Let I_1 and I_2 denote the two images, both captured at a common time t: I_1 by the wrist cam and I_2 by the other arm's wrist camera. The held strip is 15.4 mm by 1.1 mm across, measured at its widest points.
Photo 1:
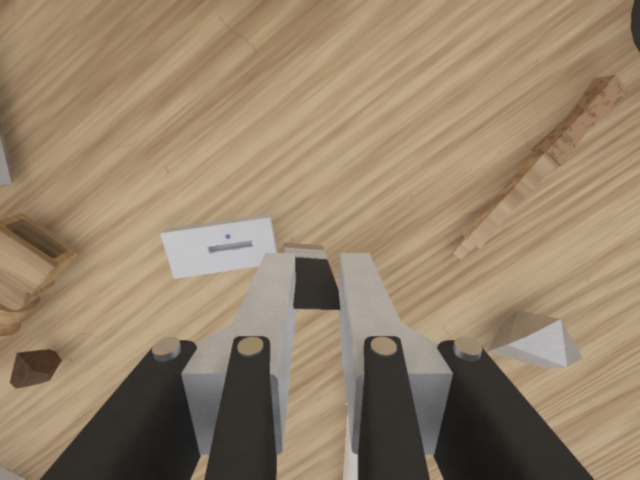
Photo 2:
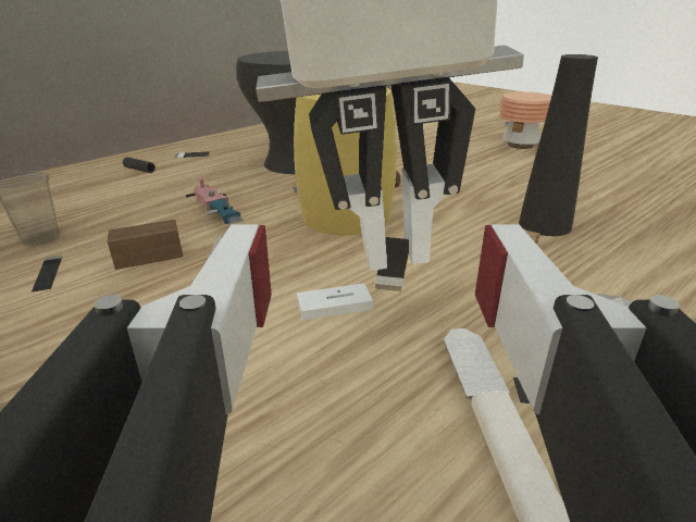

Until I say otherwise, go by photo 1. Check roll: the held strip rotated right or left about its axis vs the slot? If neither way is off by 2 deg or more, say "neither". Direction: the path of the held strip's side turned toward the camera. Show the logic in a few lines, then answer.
Across its leading end, its midline runs from (283, 243) to (322, 246)
Matched to the slot, that would run from (283, 248) to (322, 241)
So it's rolled about 16° right
=> Right
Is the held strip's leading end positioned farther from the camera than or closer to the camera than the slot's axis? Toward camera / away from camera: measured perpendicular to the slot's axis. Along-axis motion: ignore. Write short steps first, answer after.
Photo 1: leading end at (303, 245), slot at (230, 246)
Photo 2: leading end at (387, 289), slot at (340, 295)
Let g be the gap along the axis, d the offset away from photo 1's camera, and s the offset to the right in photo 1
s ≈ 27.5 mm
In photo 1 it looks -11.6 mm out along the axis: 0.39 g + 0.89 d - 0.25 s = -11.6
In photo 2 it looks 2.7 mm out along the axis: 0.83 g - 0.55 d - 0.07 s = 2.7
Solving: g = 1.6 mm, d = -6.0 mm
=> Closer
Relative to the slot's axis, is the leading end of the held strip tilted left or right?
Left
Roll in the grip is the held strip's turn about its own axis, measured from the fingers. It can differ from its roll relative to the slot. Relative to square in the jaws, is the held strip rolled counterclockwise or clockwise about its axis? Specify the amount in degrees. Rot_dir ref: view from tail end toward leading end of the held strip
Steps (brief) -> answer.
Across its leading end, its midline runs from (283, 243) to (322, 246)
Square in the fingers, that would run from (283, 246) to (322, 243)
So it's rolled about 10° clockwise
=> 10 deg clockwise
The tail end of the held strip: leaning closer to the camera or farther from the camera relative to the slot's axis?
Farther
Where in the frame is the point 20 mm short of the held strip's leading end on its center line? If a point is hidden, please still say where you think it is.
(311, 274)
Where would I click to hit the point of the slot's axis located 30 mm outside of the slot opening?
(213, 282)
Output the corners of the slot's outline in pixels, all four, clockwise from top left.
(207, 247), (251, 240), (252, 246), (209, 253)
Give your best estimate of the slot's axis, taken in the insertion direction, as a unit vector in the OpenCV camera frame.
[-0.09, -0.33, 0.94]
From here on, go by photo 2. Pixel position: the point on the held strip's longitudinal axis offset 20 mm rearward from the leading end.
(392, 263)
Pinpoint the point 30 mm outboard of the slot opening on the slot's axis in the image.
(339, 250)
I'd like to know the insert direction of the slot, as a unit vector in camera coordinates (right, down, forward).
[0.01, 0.87, 0.49]
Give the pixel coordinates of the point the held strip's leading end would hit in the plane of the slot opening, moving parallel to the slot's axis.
(387, 291)
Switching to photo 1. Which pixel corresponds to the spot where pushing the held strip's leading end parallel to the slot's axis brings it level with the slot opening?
(303, 243)
